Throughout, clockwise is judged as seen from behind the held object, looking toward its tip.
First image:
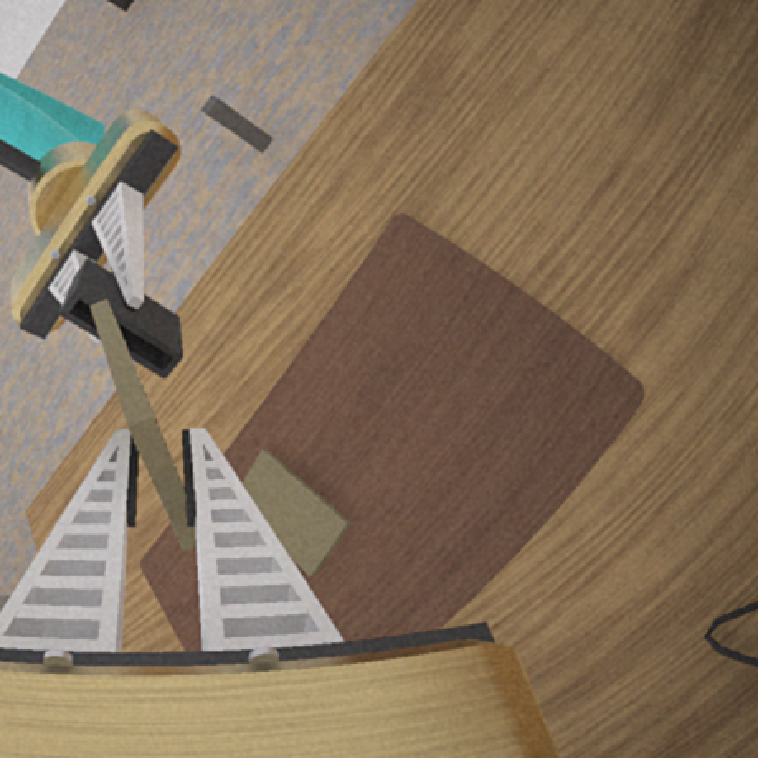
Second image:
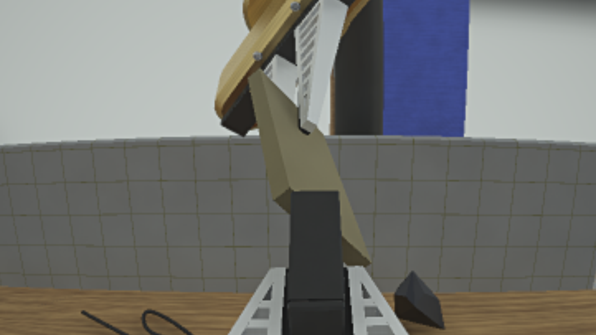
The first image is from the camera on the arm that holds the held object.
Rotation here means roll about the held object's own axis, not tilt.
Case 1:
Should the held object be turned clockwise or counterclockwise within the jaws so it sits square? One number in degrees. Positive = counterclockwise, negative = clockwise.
-17.8
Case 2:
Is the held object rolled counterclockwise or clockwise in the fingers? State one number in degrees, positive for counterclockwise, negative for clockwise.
17.8
